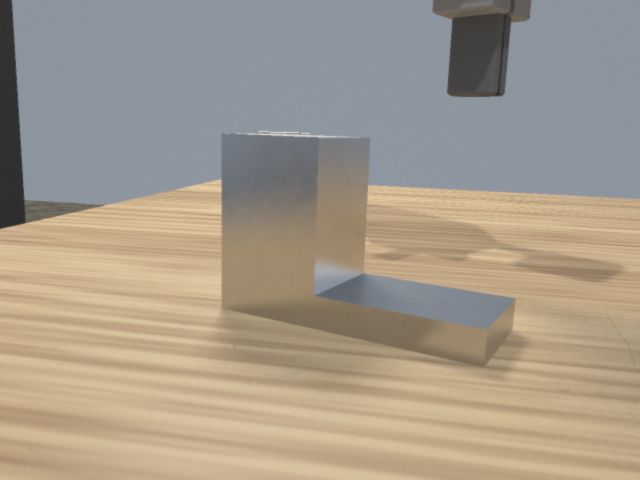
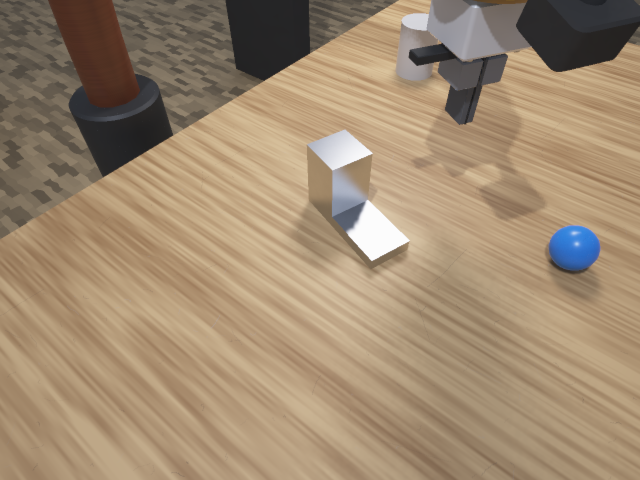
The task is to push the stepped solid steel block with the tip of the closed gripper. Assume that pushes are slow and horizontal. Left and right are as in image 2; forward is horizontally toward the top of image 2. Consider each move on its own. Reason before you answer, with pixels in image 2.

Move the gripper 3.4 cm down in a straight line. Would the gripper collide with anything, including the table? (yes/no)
Path of the gripper's tip: (457, 116) to (448, 153)
Height above the table: 7.6 cm to 4.2 cm
Nothing is in the way.
Answer: no

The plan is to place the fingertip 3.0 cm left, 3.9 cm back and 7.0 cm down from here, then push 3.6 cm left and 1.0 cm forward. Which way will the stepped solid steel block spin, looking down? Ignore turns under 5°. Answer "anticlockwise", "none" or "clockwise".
Center of mass: (344, 189)
Path: (411, 220) to (364, 211)
Looking along the push, its line passes 0.2 cm left of the center of mass.
The fingertip meets that side 48° from head-on, so it slides along it, and the force ends up left of the center of mass.
That turns it clockwise.
Answer: clockwise

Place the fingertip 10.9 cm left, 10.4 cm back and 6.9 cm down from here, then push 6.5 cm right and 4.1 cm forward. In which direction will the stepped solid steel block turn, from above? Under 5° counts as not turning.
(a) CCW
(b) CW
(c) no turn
Center of mass: (344, 189)
Path: (311, 287) to (397, 242)
Looking along the push, its line passes 5.6 cm right of the center of mass.
Pushing on the right turns it counterclockwise.
Answer: a

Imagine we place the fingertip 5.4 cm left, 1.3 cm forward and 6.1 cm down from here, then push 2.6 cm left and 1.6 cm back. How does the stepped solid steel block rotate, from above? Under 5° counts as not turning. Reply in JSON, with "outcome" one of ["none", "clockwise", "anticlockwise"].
Center of mass: (344, 189)
Path: (375, 169) to (346, 182)
Looking along the push, its line passes 1.4 cm right of the center of mass.
Pushing on the right turns it counterclockwise.
Answer: {"outcome": "anticlockwise"}

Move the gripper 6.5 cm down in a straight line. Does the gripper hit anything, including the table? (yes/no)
Path of the gripper's tip: (457, 116) to (440, 183)
Height above the table: 7.6 cm to 1.1 cm
Nothing is in the way.
Answer: no
